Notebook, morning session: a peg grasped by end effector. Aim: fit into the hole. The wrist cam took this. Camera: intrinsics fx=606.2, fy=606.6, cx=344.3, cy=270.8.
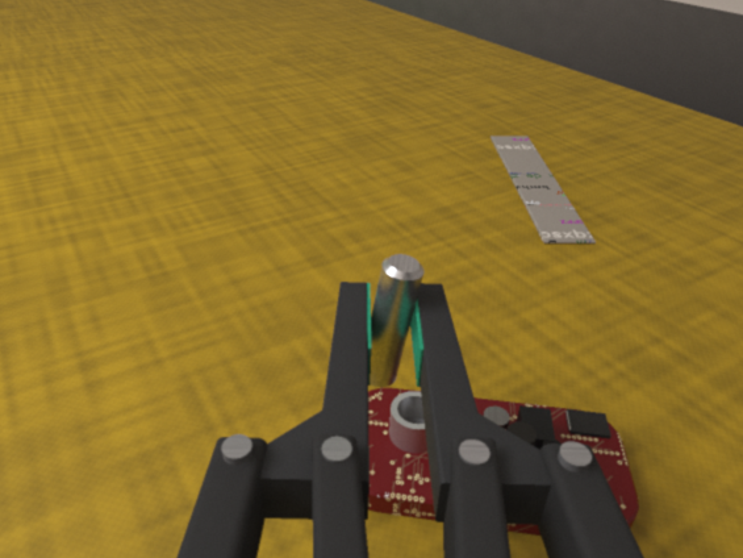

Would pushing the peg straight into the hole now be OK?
No. Tilt the peg's back end 8° to the left, pivoting on its leading end. Move the peg 10 mm to the right and 9 mm away from the viewer. Then slide it straight in.
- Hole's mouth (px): (416, 409)
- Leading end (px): (377, 376)
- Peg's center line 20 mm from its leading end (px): (393, 310)
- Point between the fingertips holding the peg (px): (390, 301)
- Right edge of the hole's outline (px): (434, 411)
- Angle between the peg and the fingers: 89°
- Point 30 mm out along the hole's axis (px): (425, 319)
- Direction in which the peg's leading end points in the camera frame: [-0.14, 0.81, 0.57]
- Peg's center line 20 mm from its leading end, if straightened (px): (380, 308)
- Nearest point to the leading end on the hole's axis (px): (421, 354)
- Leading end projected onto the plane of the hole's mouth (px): (374, 433)
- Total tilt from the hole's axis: 8°
